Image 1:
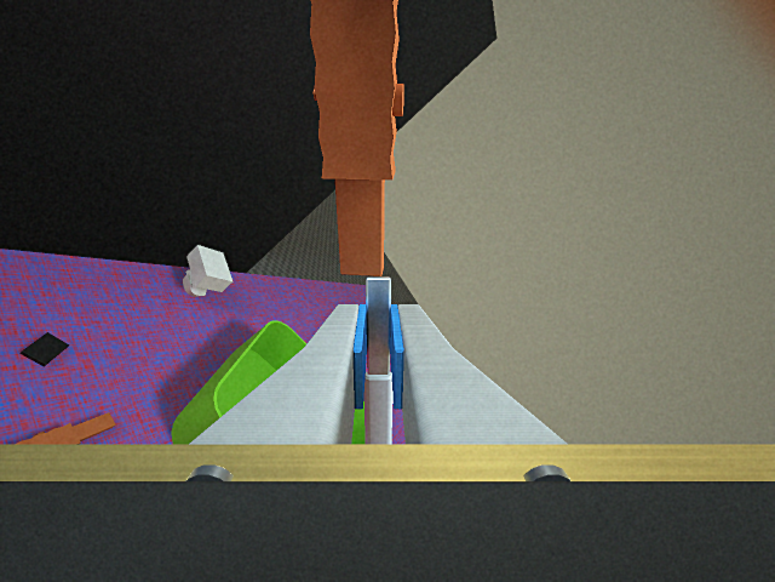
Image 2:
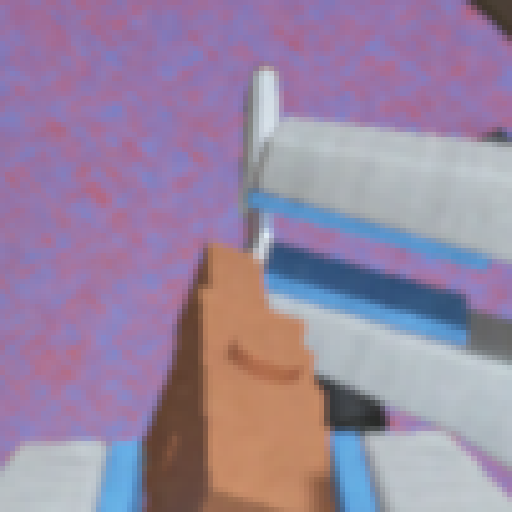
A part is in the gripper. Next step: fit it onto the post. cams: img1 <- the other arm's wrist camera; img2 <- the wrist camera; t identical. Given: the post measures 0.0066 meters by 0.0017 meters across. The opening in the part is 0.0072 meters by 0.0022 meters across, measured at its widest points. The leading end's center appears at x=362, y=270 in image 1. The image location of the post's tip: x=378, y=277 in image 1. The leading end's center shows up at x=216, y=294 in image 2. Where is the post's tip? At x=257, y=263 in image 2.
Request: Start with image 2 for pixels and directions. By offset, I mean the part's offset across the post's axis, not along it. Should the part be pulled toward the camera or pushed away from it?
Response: pulled
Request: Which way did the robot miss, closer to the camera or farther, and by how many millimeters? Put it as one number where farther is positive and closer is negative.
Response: +3.5 mm
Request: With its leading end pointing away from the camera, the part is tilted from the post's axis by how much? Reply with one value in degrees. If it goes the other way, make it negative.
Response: -1
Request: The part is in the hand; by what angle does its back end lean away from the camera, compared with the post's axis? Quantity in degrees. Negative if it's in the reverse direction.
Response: 1
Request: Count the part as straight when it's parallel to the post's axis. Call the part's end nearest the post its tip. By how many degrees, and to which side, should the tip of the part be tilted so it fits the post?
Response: 3° to the right
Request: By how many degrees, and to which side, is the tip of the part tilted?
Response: 3° to the left
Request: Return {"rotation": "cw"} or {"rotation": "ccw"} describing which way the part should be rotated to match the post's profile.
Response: {"rotation": "ccw"}
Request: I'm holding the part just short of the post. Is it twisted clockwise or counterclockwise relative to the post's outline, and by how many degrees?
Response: Clockwise, 6 degrees.
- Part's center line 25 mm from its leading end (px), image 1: x=360, y=172
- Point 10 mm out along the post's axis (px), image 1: x=378, y=239
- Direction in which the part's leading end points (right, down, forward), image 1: [0.00, 0.86, 0.52]
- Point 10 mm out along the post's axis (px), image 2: x=256, y=293
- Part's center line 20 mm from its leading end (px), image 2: x=221, y=364
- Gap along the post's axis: 0.3 mm
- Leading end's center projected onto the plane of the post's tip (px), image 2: x=216, y=293
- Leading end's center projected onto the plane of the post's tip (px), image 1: x=362, y=272
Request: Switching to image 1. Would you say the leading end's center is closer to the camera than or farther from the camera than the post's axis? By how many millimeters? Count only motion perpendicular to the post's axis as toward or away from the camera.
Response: 3.4 mm farther
